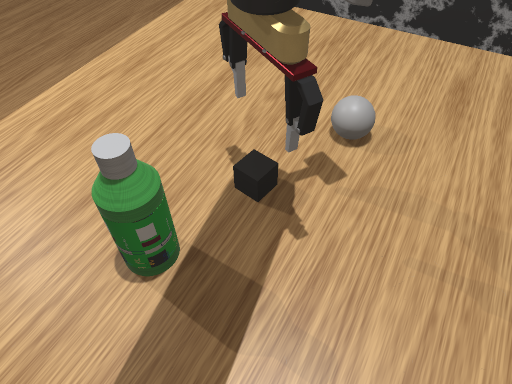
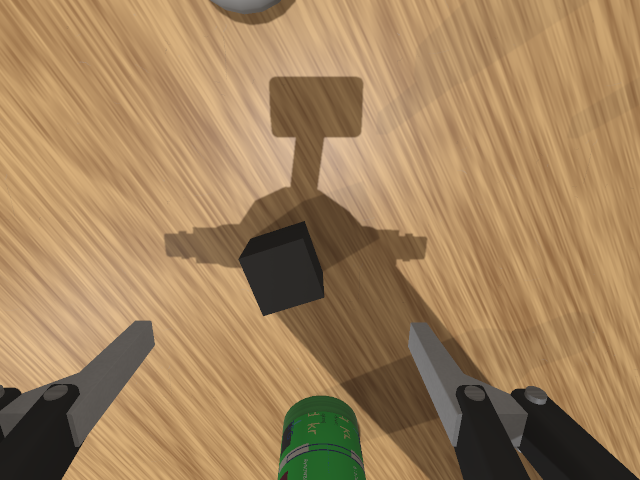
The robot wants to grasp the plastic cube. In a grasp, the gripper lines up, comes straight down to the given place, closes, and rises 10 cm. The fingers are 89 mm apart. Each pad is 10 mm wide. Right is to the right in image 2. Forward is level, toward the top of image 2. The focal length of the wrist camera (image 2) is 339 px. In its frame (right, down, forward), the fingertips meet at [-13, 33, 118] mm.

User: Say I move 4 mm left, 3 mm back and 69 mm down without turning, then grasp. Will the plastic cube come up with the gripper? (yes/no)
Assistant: yes
